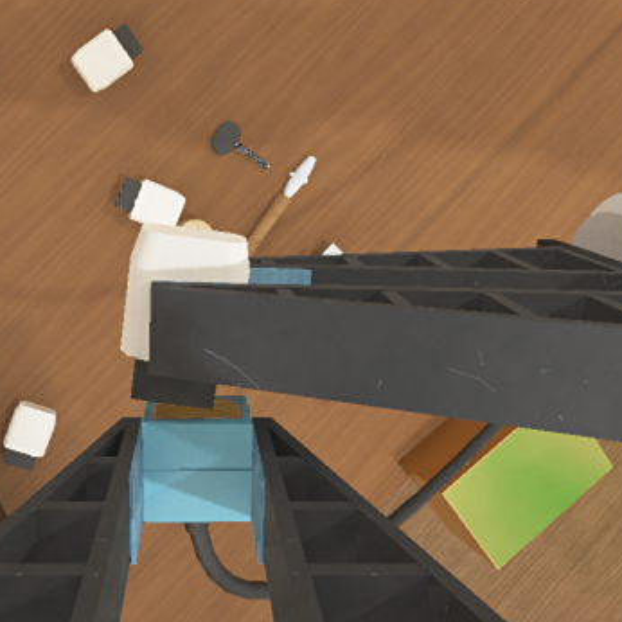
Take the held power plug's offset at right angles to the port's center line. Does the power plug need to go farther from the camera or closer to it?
Farther from the camera, by 3 mm.

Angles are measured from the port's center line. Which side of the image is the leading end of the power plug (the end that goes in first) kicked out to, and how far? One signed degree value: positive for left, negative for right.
8°

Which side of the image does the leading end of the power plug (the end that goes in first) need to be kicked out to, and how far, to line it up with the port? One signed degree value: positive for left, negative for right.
-8°

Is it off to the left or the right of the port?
left

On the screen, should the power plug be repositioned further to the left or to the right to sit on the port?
It should be repositioned further to the right.
